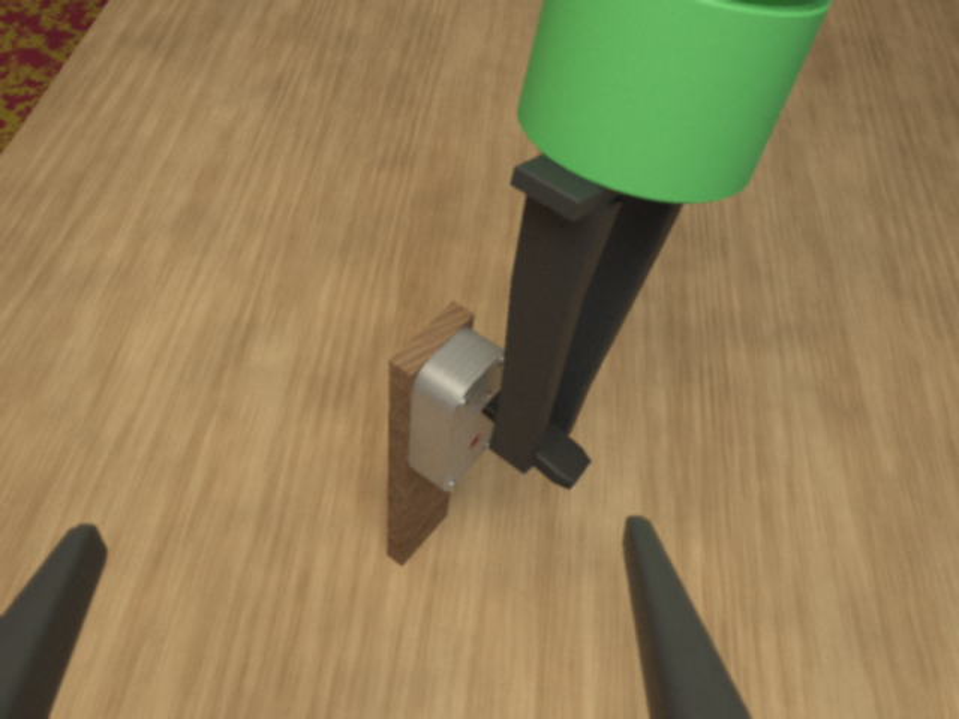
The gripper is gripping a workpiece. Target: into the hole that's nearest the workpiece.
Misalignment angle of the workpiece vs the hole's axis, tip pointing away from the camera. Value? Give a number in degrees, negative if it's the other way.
-12
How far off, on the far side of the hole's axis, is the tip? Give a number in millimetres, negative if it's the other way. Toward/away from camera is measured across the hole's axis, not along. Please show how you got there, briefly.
Tip at (490, 399), hole at (481, 403)
Gap along the axis ≈ 2.7 mm
Pushed straight in, it lands at (484, 396)
Its miss has a component of 0.9 px toward the camera
Scale that way ≈ 0.74 px/mm
Offset = 0.9 / 0.74 = 1.2 mm
Answer: -1.2
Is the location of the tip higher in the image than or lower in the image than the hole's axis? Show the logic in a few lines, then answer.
Tip at (490, 399), hole at (481, 403)
Gap along the axis ≈ 2.7 mm
Pushed straight in, it lands at (484, 396)
Its miss has a component of 7.7 px up in the image
Scale that way ≈ 2.71 px/mm
Offset = 7.7 / 2.71 = 2.8 mm
Answer: Higher
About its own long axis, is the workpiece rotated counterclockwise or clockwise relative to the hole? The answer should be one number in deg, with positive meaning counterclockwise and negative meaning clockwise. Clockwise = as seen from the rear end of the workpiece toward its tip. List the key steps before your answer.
Across its tip, its midline runs from (482, 408) to (498, 391)
Matched to the hole, that would run from (481, 410) to (499, 389)
So it's rolled about 13° clockwise
Answer: -13
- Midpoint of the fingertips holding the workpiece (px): (530, 440)
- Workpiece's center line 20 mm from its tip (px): (532, 435)
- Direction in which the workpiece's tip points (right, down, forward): [-0.76, -0.64, 0.10]
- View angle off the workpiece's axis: 86 deg
